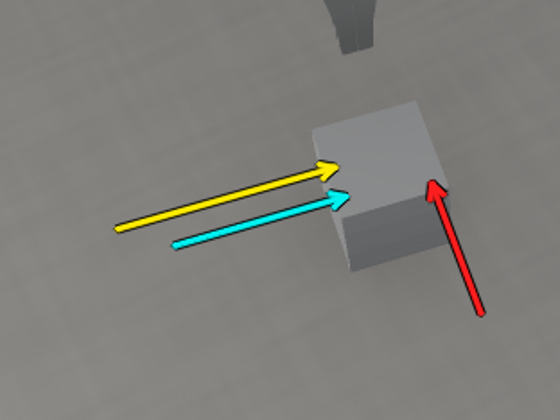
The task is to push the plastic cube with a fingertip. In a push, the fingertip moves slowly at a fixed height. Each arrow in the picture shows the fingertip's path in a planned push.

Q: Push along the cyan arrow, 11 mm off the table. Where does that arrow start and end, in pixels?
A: From (174, 245) to (345, 196)

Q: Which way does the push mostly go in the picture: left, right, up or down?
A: right

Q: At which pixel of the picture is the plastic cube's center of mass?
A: (383, 187)

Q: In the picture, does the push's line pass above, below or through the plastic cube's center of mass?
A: Through it

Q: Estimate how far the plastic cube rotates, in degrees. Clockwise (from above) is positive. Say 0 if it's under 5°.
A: 0
